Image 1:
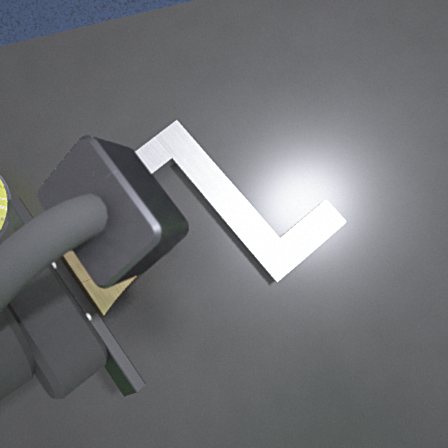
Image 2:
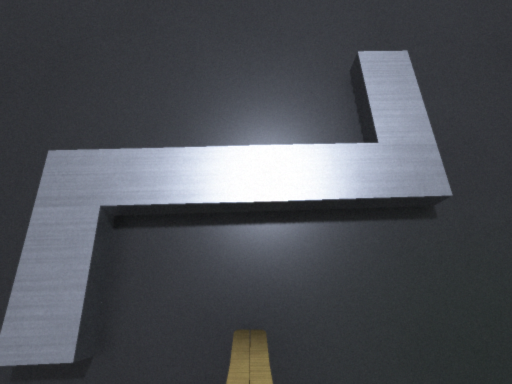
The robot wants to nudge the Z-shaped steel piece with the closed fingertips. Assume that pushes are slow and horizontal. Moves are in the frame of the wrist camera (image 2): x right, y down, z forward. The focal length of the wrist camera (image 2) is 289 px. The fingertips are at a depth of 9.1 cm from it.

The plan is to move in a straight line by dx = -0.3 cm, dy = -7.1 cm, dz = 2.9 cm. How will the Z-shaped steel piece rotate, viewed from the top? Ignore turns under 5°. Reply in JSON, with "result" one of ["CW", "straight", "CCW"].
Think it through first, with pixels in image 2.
The push goes from (250, 333) to (244, 127).
In image 2, it goes mostly up.
The center of mass is at (247, 179).
The push's line passes through the center of mass.
Pushing up, through the center of mass, slides it with almost no turn.
Answer: {"result": "straight"}
